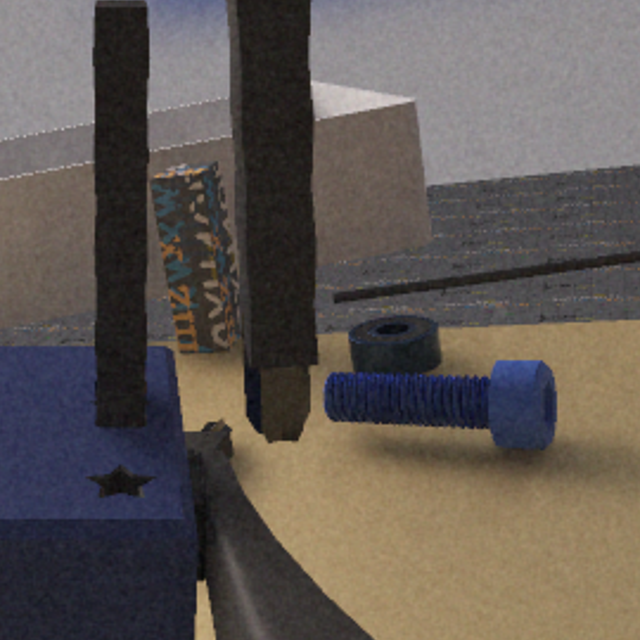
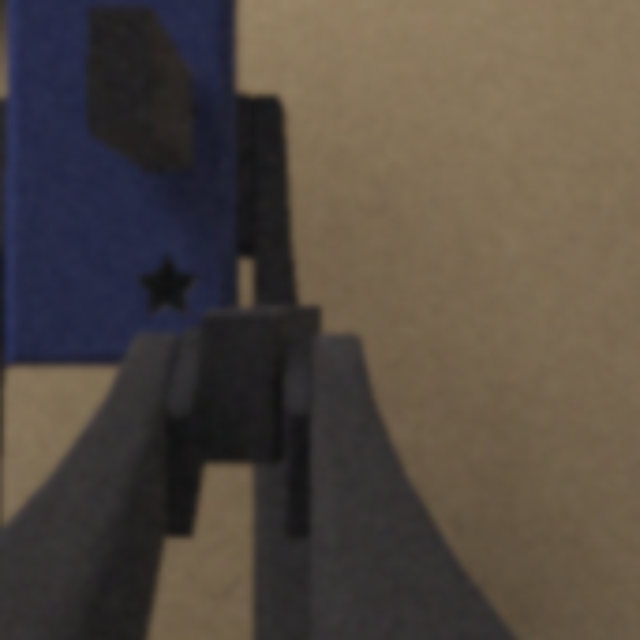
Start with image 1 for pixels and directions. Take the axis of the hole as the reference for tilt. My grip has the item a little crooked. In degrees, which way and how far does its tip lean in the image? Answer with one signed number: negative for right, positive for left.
-4°

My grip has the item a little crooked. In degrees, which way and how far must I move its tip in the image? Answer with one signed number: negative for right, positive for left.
4°

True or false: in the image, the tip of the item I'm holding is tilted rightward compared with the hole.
True

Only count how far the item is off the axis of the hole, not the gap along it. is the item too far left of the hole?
no

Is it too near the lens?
Yes

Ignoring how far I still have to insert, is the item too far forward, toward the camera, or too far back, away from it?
It's too far forward.
